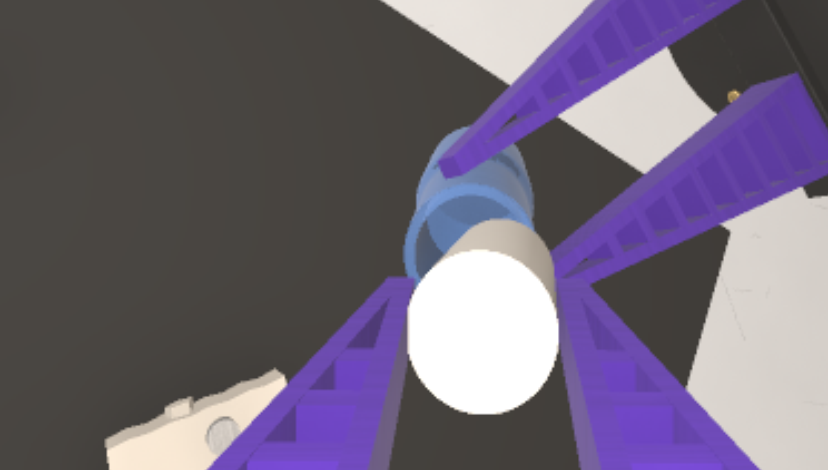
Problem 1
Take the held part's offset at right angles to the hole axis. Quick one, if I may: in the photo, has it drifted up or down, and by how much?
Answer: Down, 2.6 mm
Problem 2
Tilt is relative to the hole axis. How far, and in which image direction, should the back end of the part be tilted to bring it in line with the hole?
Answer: 6° to the right
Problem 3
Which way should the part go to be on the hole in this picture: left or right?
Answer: left
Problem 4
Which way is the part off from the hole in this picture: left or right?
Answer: right
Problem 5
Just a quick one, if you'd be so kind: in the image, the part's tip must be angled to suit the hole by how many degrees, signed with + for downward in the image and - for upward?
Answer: -2°
